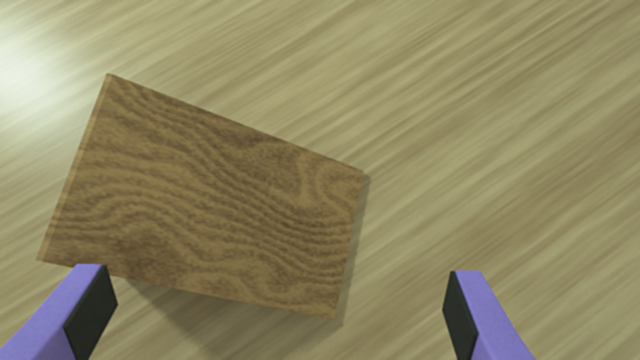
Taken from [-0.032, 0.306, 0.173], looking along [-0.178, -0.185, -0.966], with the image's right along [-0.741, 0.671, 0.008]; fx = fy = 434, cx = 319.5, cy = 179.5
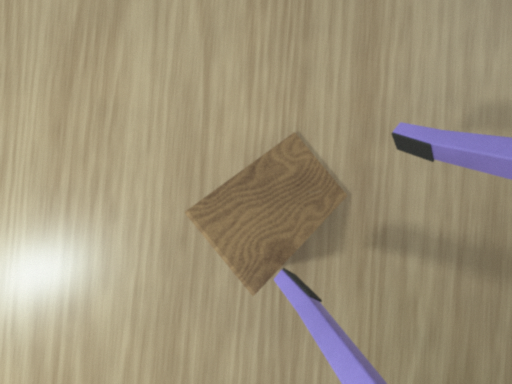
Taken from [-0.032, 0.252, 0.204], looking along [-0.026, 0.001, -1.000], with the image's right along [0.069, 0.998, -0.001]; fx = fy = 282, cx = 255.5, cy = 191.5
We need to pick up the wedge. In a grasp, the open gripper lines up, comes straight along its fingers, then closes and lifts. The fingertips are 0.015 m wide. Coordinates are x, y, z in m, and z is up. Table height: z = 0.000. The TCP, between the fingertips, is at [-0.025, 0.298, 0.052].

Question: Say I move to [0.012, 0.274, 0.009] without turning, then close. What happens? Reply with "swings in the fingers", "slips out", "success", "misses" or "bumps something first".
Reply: bumps something first

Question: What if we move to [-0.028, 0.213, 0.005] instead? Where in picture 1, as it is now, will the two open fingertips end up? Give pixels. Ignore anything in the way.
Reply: [48, 124] and [267, 127]

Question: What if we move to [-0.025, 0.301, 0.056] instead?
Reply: [111, 292] and [457, 298]

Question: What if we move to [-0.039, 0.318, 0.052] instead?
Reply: [199, 306] and [534, 311]

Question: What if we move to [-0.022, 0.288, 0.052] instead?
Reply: [79, 266] and [409, 272]

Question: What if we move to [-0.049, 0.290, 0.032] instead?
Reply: [184, 216] and [458, 221]
